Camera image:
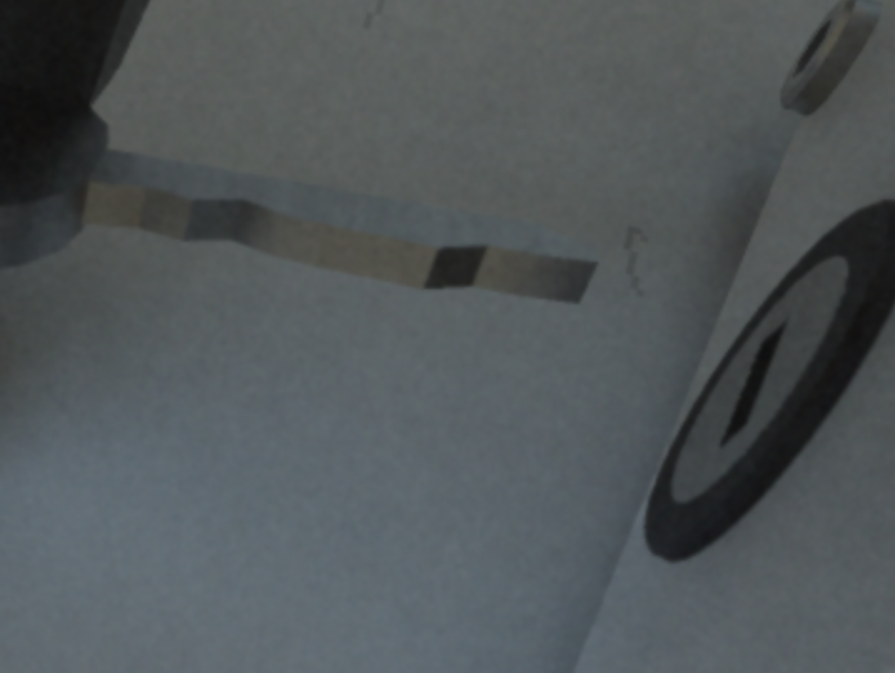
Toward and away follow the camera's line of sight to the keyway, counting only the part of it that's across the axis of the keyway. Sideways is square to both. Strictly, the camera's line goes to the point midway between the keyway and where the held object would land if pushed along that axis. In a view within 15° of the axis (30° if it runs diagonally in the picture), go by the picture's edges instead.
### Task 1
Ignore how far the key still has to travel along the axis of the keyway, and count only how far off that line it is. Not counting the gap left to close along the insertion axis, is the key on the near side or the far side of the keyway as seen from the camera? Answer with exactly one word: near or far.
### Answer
far
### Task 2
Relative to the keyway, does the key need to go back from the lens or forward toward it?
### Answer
Forward toward the lens, 3 mm.
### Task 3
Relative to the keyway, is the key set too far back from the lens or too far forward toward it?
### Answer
Too far back from the lens, 3 mm.
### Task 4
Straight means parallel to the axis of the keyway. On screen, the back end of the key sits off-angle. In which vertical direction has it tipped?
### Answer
Down
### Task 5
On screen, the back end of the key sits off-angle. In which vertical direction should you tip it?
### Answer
Up
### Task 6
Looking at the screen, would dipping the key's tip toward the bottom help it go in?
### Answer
Yes
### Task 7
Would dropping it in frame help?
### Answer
Yes
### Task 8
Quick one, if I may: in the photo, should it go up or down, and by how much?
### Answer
Down, 2 mm
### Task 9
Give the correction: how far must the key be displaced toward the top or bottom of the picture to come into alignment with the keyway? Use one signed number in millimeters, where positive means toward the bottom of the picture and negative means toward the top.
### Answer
+2 mm
